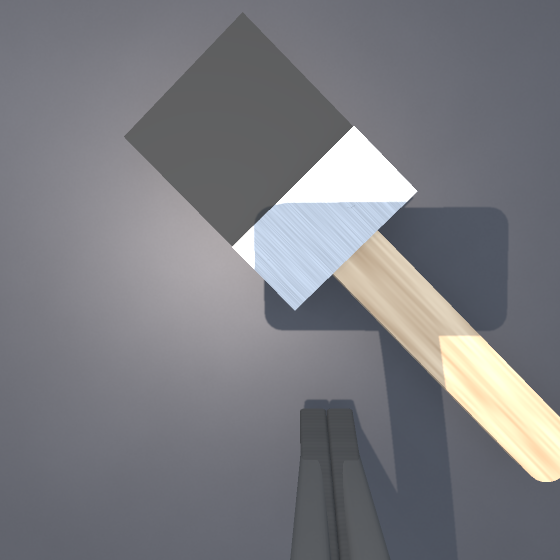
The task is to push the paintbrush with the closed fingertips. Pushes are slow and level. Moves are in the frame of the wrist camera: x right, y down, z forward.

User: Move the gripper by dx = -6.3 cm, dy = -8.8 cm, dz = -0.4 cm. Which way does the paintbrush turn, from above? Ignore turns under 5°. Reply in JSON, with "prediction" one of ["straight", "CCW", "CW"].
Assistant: {"prediction": "straight"}
